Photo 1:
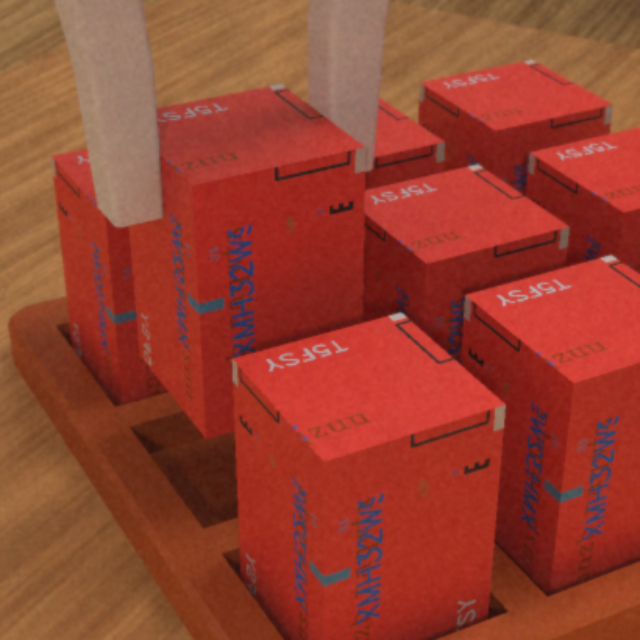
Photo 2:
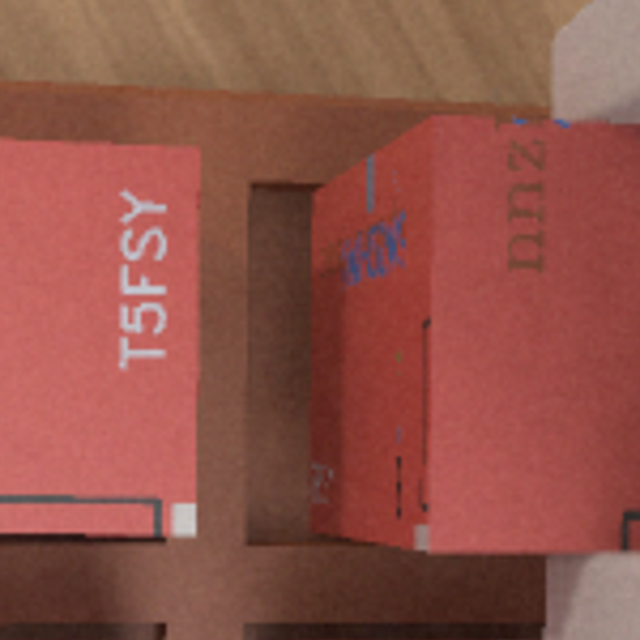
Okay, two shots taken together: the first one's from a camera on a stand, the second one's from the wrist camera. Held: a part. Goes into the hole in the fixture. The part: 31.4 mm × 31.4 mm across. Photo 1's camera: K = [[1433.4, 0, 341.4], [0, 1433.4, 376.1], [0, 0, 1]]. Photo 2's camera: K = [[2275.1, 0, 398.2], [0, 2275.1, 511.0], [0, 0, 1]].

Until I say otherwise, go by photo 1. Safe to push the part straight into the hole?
Yes. It's lined up and straight, so push it straight in.
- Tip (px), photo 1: (248, 373)
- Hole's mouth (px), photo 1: (251, 448)
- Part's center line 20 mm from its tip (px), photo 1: (245, 281)
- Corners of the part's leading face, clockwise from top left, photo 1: (139, 355), (285, 315), (361, 392), (206, 439)
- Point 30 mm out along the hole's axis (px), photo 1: (246, 315)
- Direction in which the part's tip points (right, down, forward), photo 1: [-0.01, 0.84, 0.55]
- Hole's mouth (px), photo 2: (423, 367)
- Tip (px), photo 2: (474, 365)
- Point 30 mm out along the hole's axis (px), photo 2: (500, 355)
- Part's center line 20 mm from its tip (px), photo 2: (531, 356)
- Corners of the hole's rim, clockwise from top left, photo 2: (248, 180), (597, 194), (592, 546), (244, 545)
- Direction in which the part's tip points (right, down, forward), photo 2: [-0.21, -0.02, 0.98]
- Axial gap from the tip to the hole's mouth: 16.7 mm
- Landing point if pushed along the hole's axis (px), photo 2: (433, 371)
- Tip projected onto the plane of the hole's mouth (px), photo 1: (250, 445)
